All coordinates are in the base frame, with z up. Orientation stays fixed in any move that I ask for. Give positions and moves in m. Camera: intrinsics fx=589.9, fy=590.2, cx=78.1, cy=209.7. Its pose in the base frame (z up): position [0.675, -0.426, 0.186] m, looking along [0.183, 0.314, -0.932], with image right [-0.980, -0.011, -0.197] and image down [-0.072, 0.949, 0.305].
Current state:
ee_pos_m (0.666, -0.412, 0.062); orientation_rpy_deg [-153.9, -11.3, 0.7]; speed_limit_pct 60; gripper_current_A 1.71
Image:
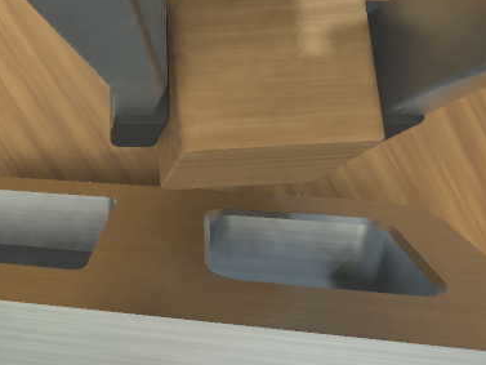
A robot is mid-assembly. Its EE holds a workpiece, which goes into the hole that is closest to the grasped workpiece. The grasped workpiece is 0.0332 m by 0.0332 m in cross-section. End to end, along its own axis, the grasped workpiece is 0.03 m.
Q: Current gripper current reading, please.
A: 1.71 A
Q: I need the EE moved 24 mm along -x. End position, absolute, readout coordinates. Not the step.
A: (0.642, -0.412, 0.062)
